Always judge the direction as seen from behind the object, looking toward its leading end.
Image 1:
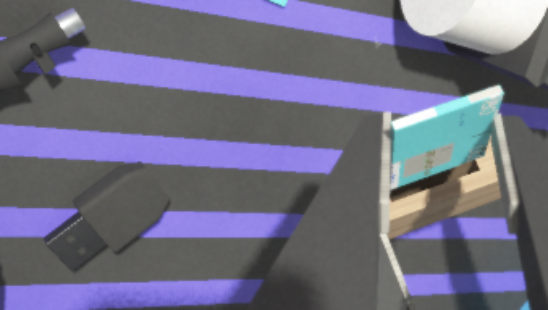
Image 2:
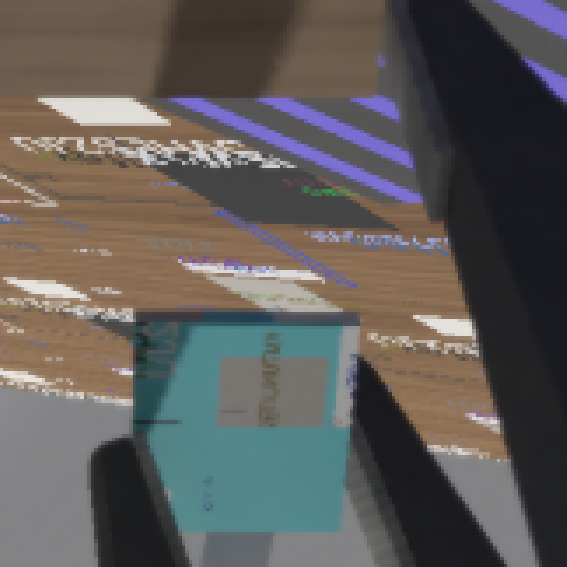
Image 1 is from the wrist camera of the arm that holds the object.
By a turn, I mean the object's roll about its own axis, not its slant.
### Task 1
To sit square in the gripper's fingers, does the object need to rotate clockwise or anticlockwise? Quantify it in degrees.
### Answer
clockwise, 22 degrees
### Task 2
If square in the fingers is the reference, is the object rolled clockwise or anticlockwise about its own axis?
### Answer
anticlockwise
